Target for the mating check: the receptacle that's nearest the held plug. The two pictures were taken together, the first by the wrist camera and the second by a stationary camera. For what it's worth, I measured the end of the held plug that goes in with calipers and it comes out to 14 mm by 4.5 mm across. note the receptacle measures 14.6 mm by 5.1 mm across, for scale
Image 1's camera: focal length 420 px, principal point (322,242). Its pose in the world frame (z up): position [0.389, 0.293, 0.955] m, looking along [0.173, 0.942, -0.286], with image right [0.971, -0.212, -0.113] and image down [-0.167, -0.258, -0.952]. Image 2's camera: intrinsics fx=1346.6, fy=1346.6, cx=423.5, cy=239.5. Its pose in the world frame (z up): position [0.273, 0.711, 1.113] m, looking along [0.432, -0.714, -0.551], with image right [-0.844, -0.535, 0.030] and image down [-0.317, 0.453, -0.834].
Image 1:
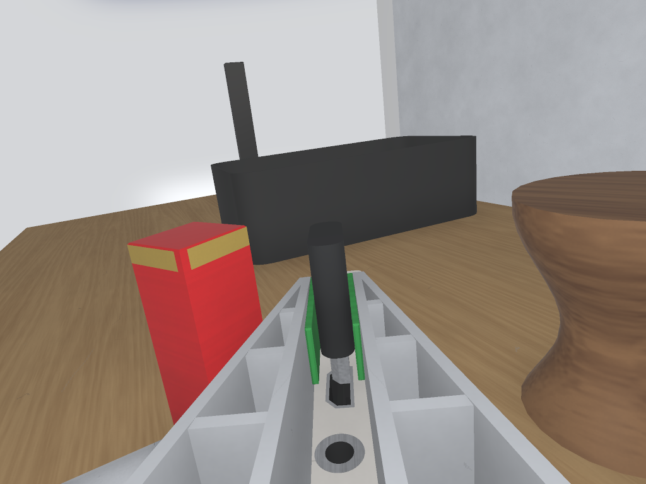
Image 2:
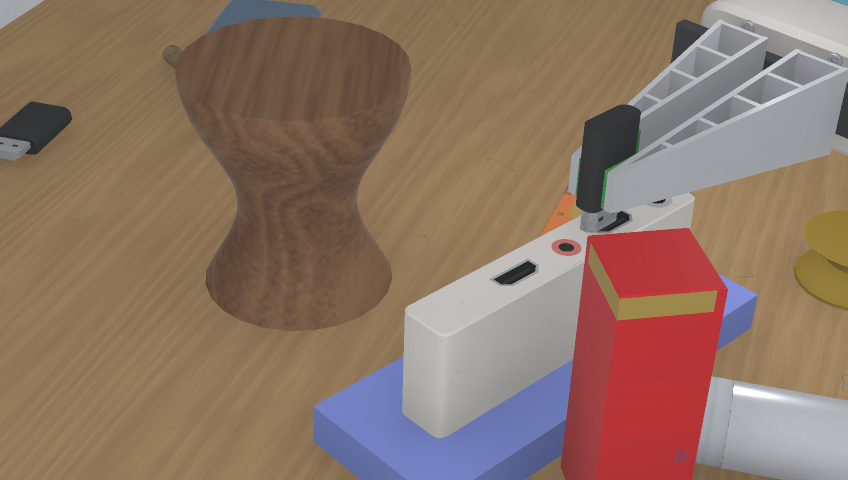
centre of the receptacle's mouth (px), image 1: (339,386)
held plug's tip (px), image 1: (341,368)
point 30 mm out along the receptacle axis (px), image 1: (326,274)
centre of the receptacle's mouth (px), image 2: (612,222)
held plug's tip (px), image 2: (600,224)
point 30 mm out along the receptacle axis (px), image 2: (623,137)
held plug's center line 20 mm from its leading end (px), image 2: (607,167)
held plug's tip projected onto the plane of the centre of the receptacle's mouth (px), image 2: (599,228)
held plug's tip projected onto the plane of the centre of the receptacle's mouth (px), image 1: (341,372)
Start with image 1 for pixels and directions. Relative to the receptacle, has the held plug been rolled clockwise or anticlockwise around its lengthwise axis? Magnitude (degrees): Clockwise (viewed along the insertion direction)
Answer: 1.4° anticlockwise
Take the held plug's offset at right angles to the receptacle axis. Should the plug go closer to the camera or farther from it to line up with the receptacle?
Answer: Closer
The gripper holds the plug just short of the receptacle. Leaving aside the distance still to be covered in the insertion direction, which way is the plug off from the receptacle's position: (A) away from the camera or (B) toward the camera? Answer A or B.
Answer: A
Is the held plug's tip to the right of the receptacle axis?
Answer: yes
